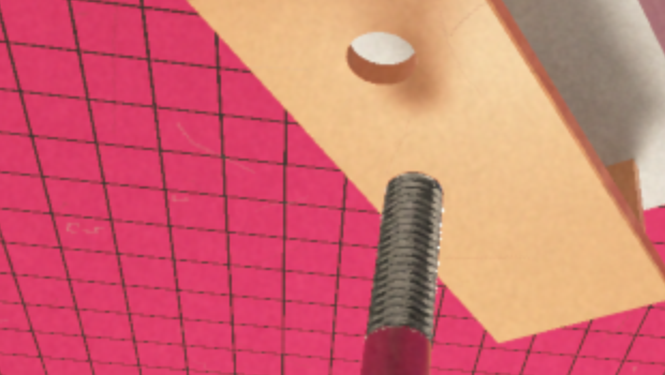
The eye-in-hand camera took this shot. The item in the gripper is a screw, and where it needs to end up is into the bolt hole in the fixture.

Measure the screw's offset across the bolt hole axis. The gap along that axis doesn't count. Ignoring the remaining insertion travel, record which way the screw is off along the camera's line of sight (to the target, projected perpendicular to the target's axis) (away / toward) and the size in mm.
Away, 12.3 mm
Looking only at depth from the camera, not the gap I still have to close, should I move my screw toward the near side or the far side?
Toward the near side.
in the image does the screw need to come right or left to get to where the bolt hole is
left
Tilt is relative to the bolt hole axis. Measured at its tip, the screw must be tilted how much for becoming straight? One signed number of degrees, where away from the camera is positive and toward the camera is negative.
-4°
